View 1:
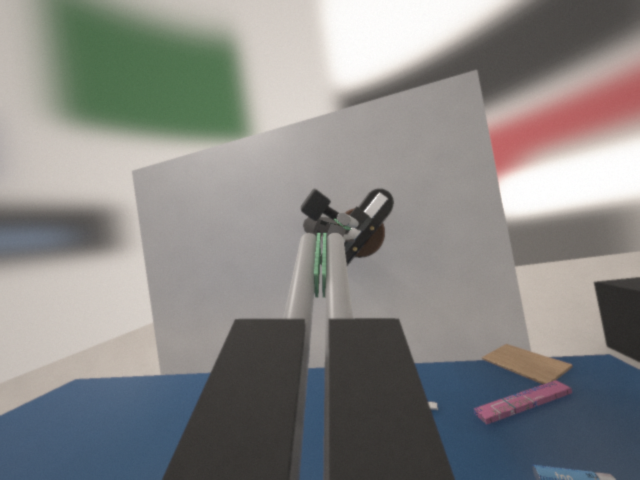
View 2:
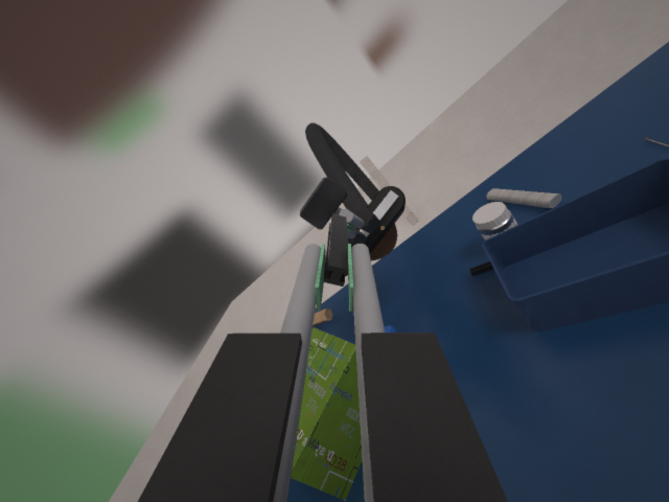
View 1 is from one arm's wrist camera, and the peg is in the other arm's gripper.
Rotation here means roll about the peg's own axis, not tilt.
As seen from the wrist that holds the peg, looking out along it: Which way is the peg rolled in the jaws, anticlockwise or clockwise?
clockwise

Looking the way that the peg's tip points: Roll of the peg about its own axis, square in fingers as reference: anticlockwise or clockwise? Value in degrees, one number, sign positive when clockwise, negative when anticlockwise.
17

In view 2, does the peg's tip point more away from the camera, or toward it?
away

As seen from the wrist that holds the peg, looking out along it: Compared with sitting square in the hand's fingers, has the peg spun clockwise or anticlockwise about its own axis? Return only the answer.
clockwise
